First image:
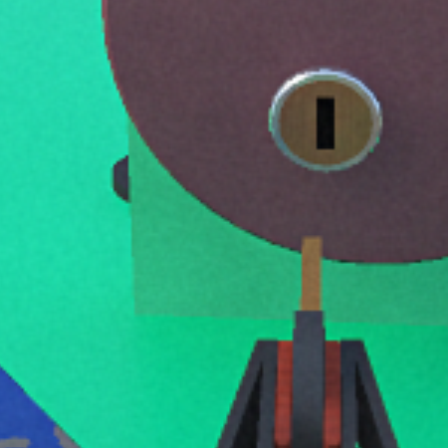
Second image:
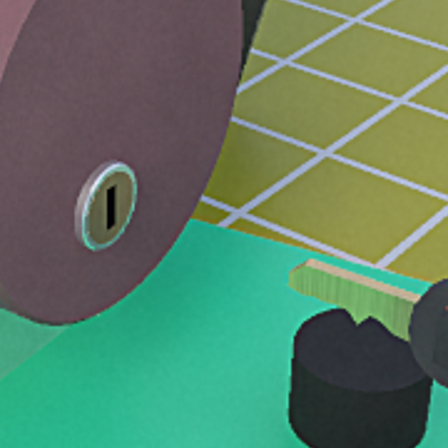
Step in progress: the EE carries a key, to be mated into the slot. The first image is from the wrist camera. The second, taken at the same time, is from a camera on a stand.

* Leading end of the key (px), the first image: [312, 255]
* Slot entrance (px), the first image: [325, 123]
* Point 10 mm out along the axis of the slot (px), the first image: [322, 151]
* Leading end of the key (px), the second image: [291, 276]
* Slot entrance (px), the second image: [111, 207]
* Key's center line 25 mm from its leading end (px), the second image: [418, 320]
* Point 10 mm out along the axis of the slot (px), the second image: [153, 223]
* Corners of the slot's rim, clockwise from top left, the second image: [106, 190], [115, 184], [115, 224], [106, 230]
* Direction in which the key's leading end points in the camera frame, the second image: [-0.85, -0.29, 0.43]
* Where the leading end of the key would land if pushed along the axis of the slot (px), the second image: [110, 207]
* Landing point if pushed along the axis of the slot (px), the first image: [325, 123]
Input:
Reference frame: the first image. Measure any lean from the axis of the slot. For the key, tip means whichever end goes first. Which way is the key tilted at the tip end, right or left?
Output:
Left
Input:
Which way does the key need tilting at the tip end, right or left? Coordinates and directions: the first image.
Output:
Right
